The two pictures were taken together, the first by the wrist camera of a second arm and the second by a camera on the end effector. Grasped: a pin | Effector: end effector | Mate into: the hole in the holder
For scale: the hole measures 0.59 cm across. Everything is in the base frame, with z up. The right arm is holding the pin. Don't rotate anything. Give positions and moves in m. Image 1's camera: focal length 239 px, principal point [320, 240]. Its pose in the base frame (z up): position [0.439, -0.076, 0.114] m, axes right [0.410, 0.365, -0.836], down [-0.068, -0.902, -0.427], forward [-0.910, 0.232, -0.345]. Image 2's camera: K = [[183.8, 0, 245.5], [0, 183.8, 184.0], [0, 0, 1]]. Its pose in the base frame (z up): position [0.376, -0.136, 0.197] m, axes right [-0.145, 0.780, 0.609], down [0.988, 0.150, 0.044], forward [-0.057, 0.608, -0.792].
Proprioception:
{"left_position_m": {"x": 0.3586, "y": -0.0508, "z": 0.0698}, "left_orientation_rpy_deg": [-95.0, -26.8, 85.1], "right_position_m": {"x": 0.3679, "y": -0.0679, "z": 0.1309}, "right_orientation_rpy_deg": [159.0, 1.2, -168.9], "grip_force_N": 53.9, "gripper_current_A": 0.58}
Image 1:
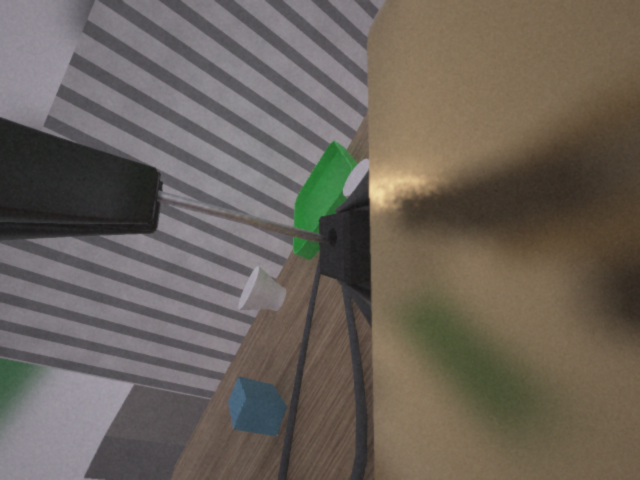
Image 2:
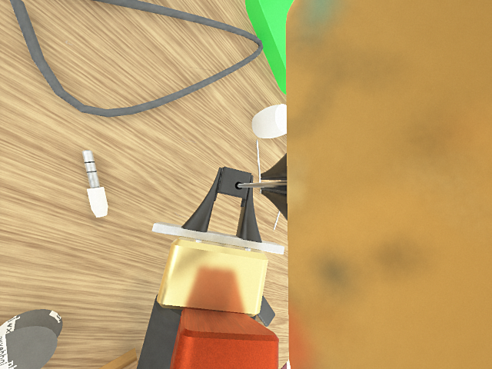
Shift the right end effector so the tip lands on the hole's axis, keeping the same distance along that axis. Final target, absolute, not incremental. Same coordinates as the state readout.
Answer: {"x": 0.3676, "y": -0.0667, "z": 0.1315}
